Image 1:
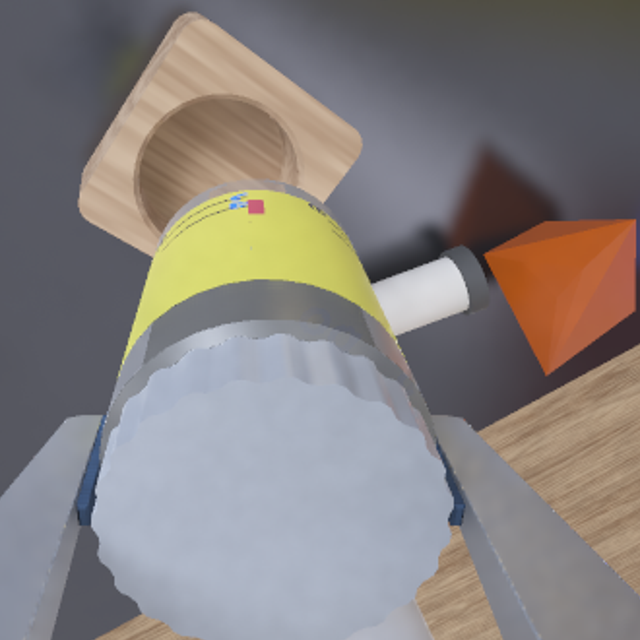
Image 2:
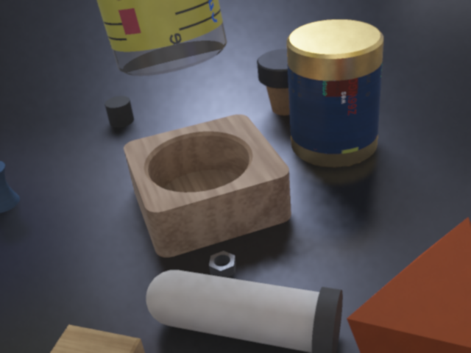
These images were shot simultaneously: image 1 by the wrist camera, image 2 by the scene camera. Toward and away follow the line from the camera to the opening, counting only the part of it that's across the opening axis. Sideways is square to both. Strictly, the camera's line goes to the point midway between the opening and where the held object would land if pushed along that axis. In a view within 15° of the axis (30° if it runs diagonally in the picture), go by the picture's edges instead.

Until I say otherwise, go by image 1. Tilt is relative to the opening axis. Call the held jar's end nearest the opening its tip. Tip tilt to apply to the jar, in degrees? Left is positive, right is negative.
+8°

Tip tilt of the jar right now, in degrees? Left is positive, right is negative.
-8°

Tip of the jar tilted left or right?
Right

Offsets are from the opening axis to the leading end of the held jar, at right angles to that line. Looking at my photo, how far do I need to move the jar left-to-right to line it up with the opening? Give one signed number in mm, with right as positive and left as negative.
+2.6 mm

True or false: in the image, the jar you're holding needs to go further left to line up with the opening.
False

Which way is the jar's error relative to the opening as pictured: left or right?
Left

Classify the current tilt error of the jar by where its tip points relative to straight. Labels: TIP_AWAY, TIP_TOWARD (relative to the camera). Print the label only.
TIP_AWAY

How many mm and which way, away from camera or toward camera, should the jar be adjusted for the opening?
5.5 mm toward the camera.
